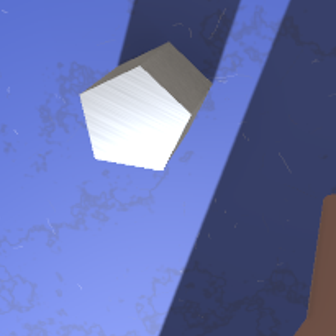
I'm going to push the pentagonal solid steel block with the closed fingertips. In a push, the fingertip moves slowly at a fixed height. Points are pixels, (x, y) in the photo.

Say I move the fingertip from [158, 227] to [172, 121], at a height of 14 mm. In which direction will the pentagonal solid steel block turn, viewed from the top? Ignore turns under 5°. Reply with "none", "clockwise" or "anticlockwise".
anticlockwise
